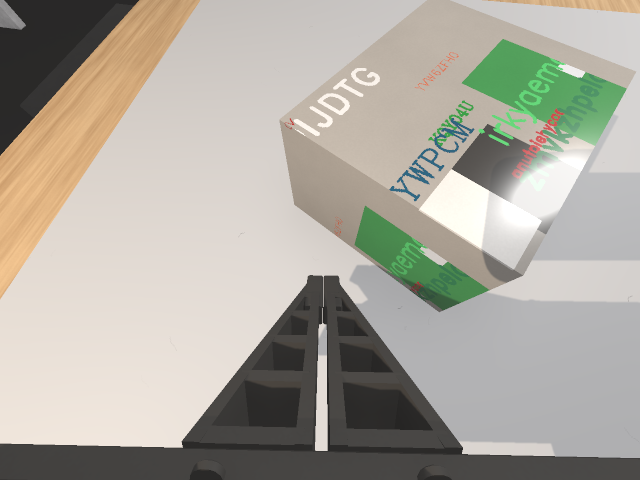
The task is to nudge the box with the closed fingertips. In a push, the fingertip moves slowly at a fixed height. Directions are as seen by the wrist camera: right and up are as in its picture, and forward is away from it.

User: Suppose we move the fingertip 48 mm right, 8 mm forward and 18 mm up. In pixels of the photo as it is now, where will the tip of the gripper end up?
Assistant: (422, 243)

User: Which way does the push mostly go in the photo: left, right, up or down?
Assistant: right

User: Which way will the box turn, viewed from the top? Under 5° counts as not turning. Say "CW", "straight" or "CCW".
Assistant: CCW

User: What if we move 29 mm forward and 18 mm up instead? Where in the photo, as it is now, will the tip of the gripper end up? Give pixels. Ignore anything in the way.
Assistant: (322, 243)

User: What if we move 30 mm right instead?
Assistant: (390, 283)

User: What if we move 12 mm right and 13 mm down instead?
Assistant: (349, 311)
